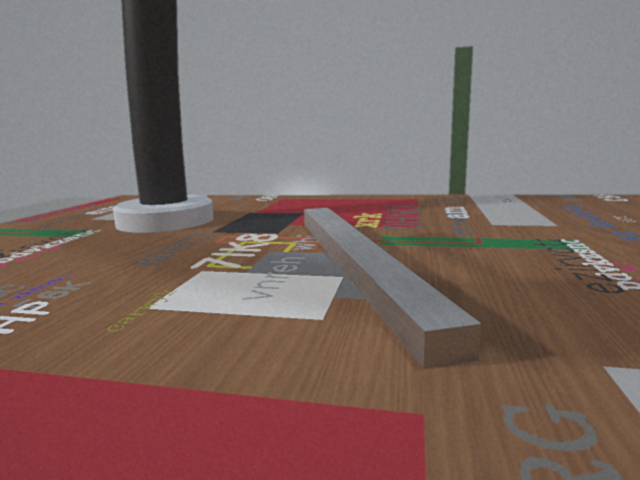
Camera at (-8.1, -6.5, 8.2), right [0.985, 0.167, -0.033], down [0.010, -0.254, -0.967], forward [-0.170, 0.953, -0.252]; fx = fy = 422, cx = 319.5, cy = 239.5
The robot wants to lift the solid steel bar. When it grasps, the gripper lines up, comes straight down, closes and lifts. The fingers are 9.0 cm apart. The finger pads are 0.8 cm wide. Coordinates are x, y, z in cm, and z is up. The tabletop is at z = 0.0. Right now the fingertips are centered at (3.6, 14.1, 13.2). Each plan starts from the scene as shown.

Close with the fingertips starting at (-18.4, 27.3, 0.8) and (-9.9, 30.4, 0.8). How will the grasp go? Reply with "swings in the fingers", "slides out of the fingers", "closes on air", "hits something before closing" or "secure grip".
swings in the fingers

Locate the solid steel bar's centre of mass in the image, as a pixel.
(354, 253)

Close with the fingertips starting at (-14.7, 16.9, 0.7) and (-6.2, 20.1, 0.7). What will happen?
It's held firmly, and lifts cleanly.

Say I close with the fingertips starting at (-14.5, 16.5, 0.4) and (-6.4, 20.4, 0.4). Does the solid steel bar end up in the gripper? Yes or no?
Yes

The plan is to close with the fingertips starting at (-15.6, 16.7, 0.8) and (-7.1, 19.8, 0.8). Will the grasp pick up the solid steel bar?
Yes

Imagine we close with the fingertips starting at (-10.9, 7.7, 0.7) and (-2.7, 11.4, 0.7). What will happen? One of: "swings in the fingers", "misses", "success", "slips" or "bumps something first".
swings in the fingers

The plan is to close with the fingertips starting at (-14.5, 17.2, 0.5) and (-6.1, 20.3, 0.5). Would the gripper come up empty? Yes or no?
No

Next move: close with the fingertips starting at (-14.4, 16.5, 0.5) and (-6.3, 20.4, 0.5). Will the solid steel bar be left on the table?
No.

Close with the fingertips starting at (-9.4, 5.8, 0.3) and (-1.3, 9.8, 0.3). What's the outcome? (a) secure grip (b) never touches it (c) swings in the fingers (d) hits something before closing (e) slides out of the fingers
c
